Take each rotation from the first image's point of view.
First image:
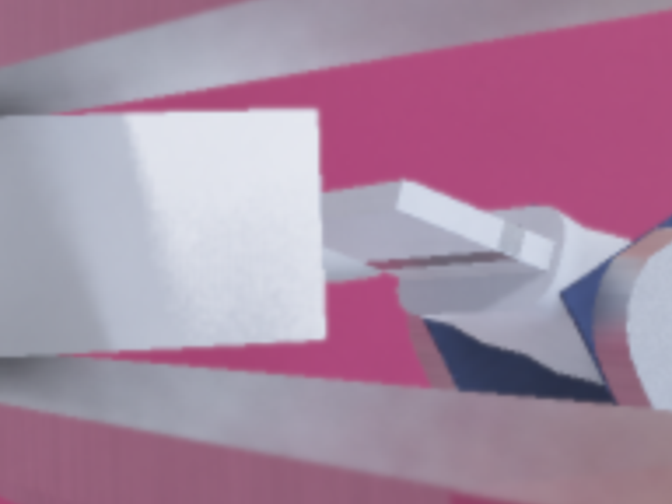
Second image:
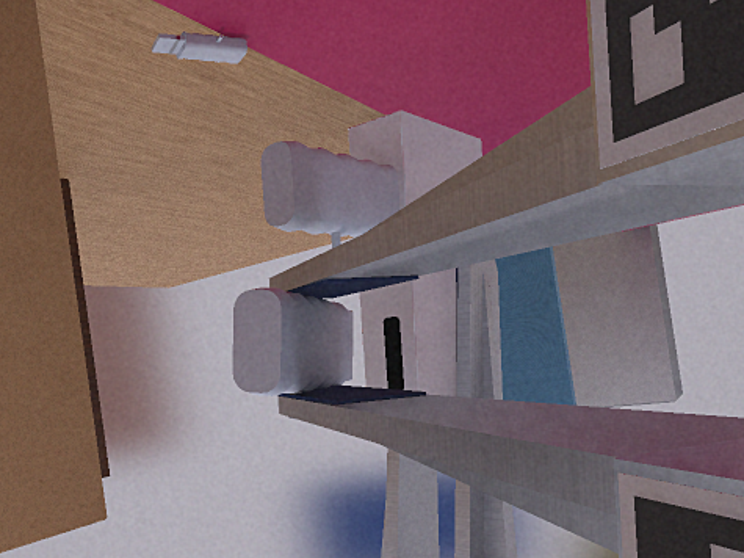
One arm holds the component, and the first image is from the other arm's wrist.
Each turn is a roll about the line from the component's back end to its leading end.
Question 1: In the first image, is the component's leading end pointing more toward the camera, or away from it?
toward

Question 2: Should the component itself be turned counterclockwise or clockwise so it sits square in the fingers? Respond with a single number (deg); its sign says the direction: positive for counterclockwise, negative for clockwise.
-4

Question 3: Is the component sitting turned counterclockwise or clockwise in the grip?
counterclockwise
